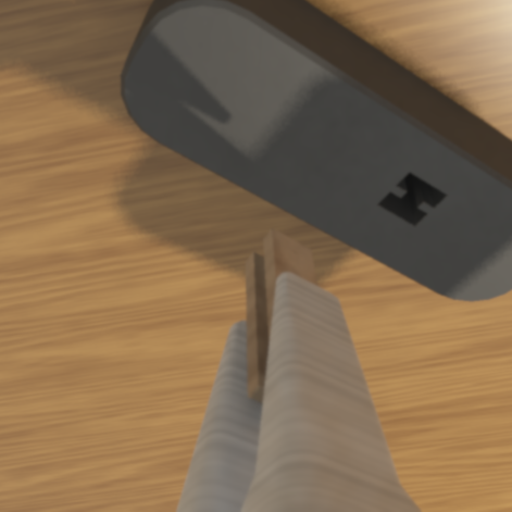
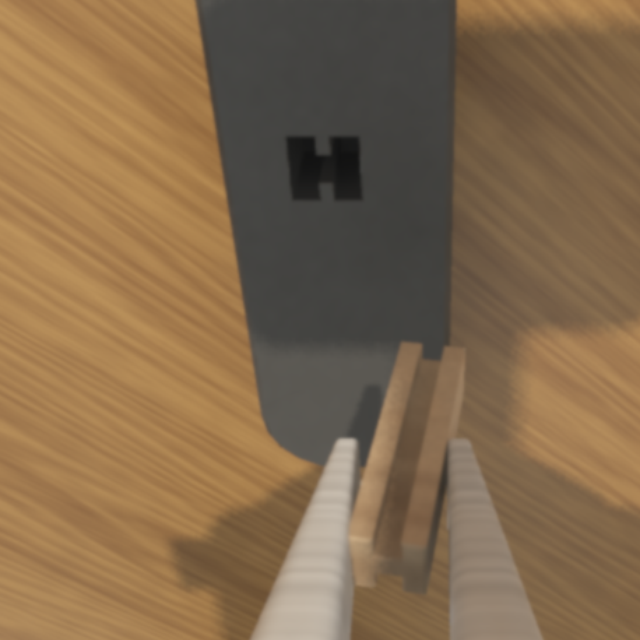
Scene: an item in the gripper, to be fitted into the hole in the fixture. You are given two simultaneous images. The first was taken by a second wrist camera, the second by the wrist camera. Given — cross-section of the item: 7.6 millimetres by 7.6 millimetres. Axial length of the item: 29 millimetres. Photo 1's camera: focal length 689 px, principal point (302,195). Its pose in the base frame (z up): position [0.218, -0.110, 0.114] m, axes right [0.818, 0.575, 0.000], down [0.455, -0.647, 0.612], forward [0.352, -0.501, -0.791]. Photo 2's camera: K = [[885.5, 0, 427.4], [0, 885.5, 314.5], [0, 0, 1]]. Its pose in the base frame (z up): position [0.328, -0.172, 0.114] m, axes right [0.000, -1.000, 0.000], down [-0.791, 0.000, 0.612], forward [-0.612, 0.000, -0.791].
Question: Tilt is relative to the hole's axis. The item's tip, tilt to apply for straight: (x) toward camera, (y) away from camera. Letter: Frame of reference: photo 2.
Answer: y
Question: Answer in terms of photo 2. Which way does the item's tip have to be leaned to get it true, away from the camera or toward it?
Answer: Away
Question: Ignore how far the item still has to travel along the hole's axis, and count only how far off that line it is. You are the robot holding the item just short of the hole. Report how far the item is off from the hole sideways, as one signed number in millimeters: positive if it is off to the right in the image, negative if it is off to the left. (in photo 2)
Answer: +15 mm
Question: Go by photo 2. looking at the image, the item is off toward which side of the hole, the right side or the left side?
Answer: the right side
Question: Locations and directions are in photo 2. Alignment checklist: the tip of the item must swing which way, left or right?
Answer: left
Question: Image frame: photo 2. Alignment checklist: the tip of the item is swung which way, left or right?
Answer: right
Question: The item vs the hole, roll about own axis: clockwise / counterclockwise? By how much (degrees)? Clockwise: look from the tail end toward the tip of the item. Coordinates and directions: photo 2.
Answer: 0°
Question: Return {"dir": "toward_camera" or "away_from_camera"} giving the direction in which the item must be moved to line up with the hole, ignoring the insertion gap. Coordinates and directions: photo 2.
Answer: {"dir": "toward_camera"}
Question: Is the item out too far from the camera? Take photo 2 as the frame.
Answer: Yes
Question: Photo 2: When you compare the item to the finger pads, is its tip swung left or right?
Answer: right
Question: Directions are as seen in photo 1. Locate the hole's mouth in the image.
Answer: (412,200)
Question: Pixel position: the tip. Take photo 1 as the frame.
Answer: (278,254)
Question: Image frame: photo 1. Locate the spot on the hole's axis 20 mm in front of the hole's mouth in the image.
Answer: (428,281)
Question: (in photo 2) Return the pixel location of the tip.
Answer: (433,367)
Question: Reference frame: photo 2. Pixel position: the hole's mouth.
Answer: (324,169)
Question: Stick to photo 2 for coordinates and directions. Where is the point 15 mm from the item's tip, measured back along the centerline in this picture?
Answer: (412,459)
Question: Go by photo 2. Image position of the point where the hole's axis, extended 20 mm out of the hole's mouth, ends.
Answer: (306,263)
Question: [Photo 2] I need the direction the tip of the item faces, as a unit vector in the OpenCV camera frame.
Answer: [0.16, -0.61, 0.77]
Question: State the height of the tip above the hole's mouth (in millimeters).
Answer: 14
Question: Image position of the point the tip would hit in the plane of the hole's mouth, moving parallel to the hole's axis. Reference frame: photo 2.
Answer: (432,296)
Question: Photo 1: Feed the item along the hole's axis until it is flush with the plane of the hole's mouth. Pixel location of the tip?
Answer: (280,199)
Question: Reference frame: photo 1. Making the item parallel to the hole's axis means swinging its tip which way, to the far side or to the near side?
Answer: near side
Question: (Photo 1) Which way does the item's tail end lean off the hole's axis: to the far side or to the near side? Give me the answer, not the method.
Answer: near side
